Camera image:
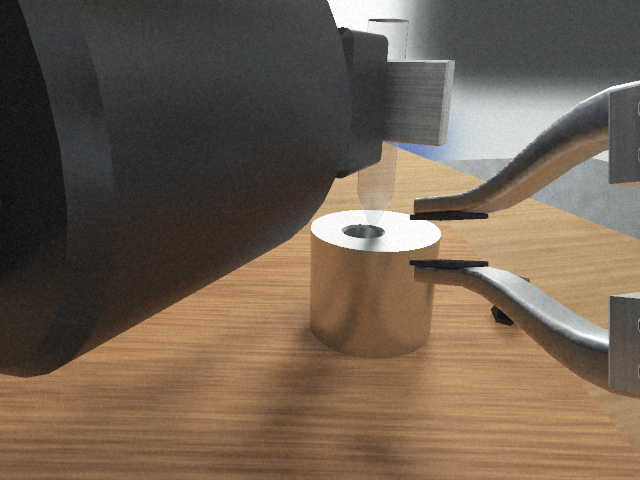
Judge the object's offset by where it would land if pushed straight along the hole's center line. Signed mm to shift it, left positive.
4.0 mm
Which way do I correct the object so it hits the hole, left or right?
left
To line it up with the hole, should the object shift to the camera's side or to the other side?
the camera's side
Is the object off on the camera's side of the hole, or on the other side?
the other side
